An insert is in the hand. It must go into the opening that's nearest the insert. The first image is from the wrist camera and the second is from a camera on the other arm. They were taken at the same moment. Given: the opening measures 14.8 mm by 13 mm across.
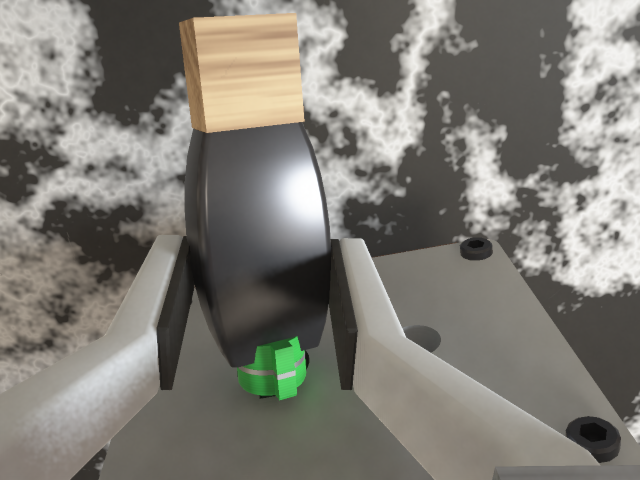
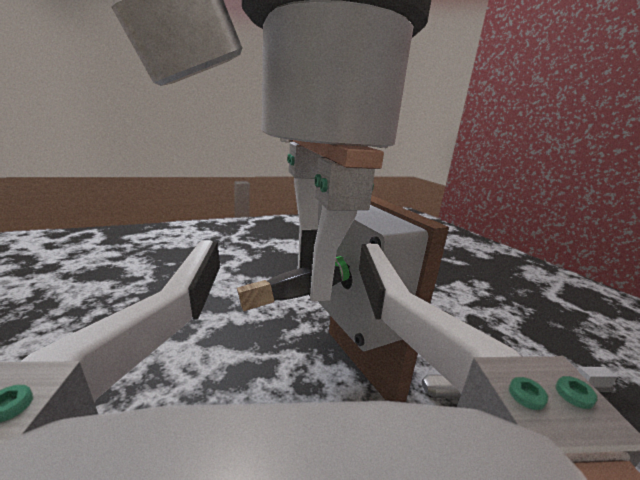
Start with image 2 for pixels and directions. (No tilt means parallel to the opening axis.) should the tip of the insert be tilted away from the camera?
yes

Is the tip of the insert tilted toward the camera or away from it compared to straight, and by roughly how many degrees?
Toward the camera, 10.4°

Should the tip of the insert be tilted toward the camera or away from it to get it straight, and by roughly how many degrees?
Away from the camera, 10.4°

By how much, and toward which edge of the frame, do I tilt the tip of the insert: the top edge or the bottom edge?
5.9° toward the bottom edge

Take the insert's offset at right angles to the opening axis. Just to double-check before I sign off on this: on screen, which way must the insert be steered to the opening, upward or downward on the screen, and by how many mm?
Downward, 4.7 mm

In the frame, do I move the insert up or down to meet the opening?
down

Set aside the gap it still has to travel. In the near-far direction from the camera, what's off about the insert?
It's too near the camera.

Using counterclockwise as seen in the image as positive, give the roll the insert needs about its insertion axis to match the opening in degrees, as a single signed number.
-21.1

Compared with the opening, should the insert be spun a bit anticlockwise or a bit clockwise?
clockwise
